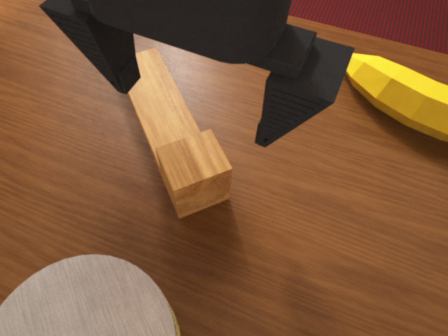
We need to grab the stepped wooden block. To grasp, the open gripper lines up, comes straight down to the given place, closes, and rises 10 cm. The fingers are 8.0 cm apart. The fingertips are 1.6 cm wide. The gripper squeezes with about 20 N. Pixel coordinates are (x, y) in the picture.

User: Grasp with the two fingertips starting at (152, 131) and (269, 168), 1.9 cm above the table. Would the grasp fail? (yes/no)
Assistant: yes
